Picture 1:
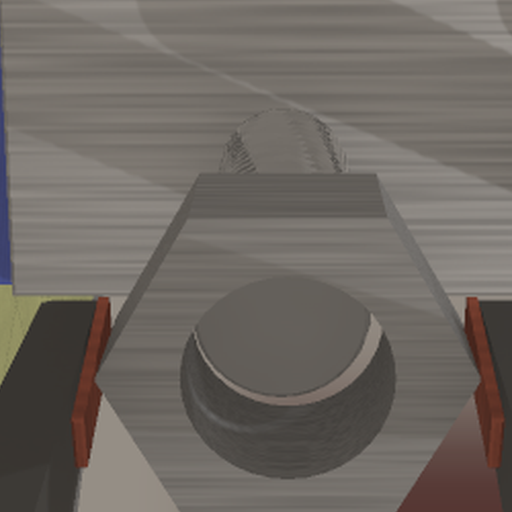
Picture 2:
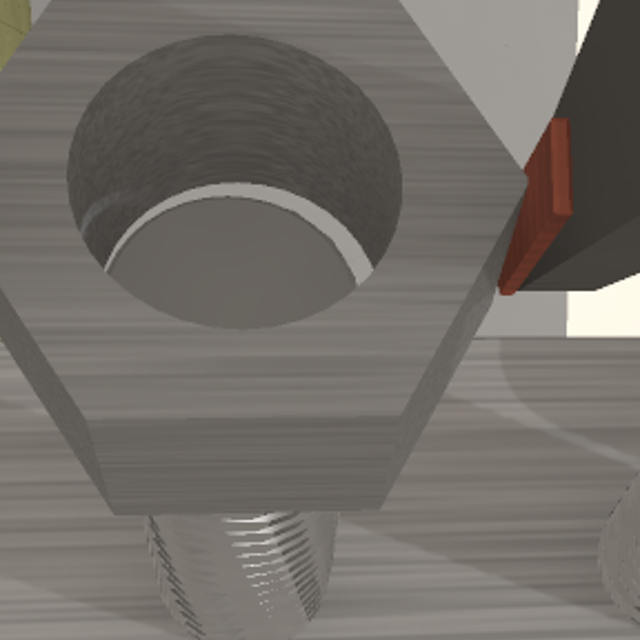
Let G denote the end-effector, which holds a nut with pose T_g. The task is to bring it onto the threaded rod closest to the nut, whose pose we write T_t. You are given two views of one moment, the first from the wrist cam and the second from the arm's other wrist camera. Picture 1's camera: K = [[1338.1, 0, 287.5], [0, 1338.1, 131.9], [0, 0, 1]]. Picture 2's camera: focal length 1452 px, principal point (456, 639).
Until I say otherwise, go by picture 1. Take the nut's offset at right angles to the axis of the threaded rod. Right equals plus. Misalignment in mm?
0.9 mm

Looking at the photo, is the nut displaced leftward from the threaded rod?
No

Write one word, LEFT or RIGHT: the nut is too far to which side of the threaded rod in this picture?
RIGHT
